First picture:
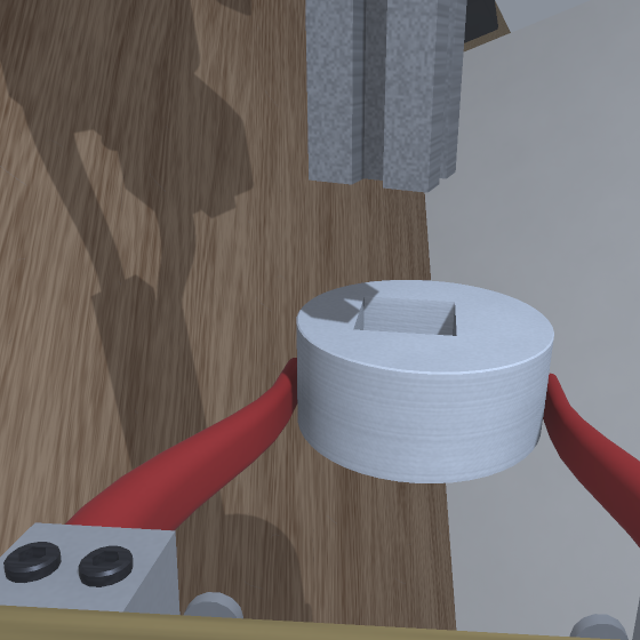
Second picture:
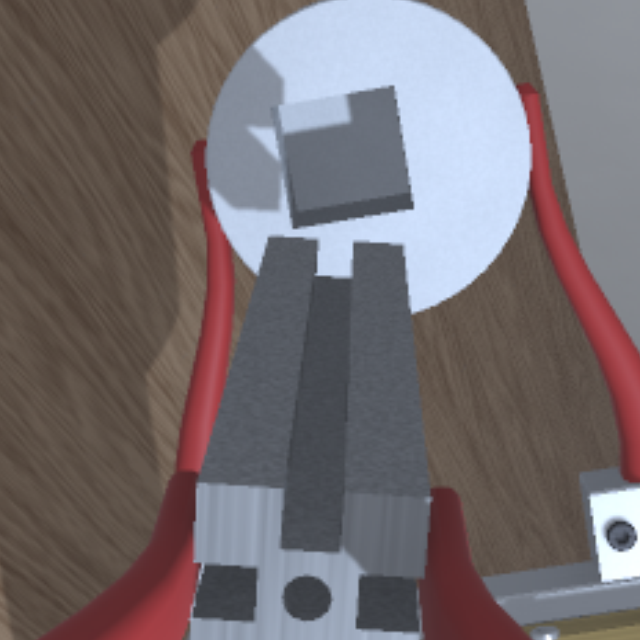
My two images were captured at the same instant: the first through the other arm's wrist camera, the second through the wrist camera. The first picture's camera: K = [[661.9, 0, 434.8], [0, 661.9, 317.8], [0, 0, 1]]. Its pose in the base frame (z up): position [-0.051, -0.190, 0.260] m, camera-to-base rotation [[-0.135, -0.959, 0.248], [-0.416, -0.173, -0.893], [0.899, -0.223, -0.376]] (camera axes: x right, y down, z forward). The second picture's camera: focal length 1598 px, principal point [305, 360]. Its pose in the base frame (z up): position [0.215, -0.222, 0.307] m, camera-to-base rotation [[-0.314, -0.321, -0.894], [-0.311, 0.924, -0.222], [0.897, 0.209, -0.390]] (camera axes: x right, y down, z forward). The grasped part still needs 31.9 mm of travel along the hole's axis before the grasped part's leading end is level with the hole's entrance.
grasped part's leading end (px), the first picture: [386, 175]
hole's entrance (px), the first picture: [407, 314]
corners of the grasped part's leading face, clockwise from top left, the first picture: [308, 180], [352, 161], [455, 172], [428, 192]
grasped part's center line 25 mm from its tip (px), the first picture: [390, 16]
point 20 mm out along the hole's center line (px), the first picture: [412, 223]
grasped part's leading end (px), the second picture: [331, 305]
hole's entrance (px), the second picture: [342, 158]
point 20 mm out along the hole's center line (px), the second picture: [341, 173]
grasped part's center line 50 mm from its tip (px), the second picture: [323, 406]
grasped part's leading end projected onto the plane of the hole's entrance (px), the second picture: [335, 266]
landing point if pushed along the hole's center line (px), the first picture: [380, 345]

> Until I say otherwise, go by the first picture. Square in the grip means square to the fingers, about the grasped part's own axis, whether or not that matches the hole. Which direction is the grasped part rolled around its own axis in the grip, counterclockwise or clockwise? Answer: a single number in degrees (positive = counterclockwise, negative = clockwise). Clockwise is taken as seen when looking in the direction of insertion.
0

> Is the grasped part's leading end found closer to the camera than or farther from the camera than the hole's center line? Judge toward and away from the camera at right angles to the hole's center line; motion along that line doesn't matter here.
closer

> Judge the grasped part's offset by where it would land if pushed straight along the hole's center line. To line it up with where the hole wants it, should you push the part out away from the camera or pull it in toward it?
Push out

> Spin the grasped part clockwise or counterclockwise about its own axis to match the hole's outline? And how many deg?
counterclockwise, 13 degrees

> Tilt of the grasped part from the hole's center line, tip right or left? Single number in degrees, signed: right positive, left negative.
1

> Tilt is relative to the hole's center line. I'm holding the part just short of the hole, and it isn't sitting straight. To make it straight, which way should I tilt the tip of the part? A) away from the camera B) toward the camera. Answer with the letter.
B

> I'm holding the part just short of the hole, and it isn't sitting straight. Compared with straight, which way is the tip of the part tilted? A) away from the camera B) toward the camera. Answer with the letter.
A
